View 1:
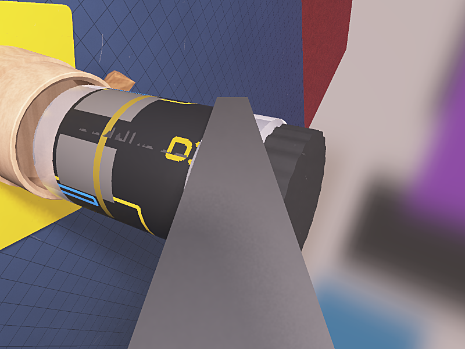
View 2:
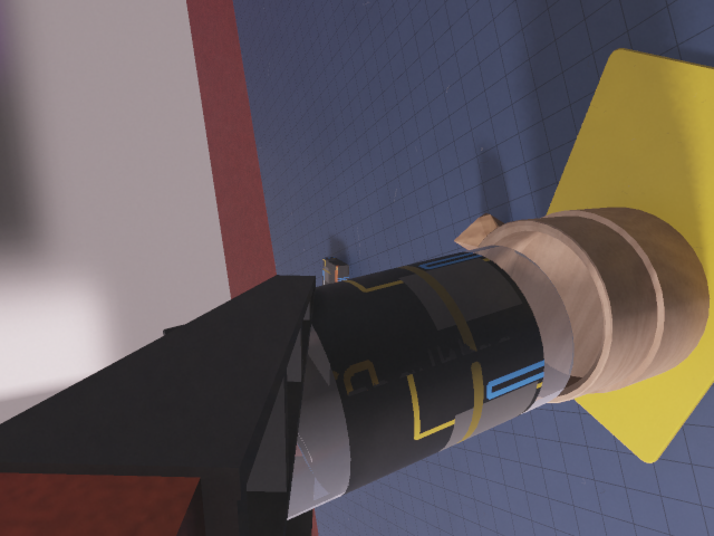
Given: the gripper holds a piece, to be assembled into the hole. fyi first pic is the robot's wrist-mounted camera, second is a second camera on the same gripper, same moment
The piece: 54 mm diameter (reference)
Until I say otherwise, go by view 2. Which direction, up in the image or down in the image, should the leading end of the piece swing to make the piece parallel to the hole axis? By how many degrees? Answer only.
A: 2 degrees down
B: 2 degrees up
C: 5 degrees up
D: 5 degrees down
D
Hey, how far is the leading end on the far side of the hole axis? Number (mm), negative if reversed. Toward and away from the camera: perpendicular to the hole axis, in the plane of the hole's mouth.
-1.0
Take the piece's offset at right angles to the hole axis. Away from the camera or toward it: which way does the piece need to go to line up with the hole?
away
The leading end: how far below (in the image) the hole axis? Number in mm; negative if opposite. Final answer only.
2.9
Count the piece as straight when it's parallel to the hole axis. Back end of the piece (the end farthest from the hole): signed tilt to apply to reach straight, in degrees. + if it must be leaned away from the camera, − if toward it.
-4°
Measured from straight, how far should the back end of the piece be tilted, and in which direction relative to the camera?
4°, toward the camera
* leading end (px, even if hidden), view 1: (86, 143)
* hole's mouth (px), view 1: (76, 138)
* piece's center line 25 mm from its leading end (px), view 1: (126, 155)
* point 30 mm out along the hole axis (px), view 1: (123, 158)
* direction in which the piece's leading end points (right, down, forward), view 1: [-0.88, -0.24, 0.42]
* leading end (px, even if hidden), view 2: (509, 323)
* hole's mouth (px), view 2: (525, 311)
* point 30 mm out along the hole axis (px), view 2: (458, 325)
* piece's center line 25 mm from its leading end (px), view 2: (449, 343)
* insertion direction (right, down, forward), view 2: [0.87, -0.11, 0.48]
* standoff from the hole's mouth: 9.8 mm
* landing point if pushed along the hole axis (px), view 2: (530, 319)
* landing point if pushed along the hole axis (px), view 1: (71, 137)
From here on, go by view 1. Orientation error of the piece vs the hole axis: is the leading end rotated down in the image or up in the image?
down
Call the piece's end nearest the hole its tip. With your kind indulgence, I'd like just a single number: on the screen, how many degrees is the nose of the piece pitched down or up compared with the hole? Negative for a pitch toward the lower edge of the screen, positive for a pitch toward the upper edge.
-5°
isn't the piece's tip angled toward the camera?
no
